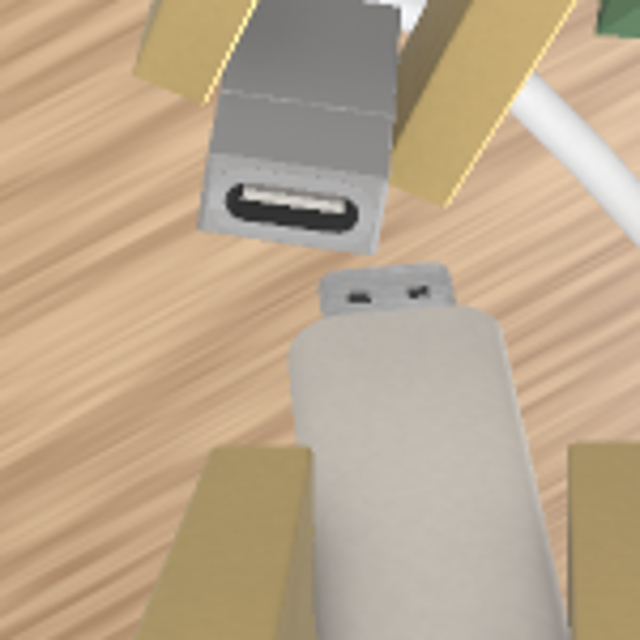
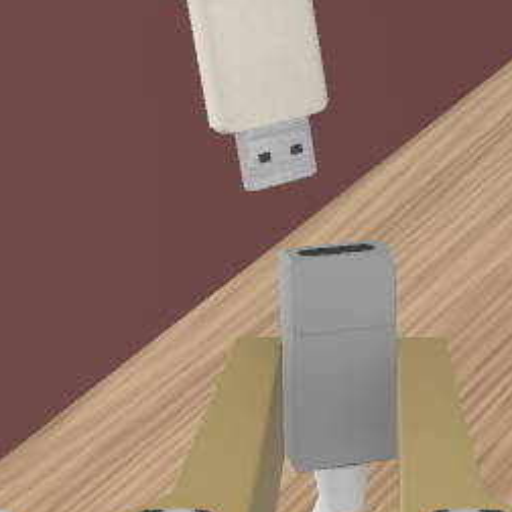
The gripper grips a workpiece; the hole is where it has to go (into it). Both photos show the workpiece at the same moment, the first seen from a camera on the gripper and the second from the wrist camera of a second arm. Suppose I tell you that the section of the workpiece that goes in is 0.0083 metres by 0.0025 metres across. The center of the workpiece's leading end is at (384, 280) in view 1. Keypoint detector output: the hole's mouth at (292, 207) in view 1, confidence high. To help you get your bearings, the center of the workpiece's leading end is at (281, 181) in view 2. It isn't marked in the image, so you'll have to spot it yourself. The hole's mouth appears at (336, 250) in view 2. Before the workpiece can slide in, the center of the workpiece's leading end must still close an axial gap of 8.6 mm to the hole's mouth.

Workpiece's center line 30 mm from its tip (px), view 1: (439, 611)
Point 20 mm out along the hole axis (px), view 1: (267, 394)
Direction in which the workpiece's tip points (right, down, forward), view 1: [-0.14, -0.44, 0.89]
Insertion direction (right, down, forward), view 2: [0.02, 0.99, 0.15]
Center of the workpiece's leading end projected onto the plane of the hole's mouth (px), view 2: (283, 258)
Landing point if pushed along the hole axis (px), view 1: (389, 205)
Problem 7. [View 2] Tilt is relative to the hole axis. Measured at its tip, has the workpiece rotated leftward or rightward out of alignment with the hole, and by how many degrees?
Rightward, 7.8°
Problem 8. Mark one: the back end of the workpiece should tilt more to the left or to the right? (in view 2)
right
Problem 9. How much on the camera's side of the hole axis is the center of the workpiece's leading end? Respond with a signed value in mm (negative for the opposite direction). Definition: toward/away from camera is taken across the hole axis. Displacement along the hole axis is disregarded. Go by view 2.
3
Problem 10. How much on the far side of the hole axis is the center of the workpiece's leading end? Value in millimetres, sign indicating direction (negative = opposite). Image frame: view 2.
-3
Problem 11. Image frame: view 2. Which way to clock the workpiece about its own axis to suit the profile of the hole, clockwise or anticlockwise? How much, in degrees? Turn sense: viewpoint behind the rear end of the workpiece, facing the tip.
Clockwise, 10.5 degrees
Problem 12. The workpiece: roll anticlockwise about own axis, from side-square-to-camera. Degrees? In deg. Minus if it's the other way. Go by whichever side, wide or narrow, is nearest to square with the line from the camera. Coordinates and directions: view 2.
20.2
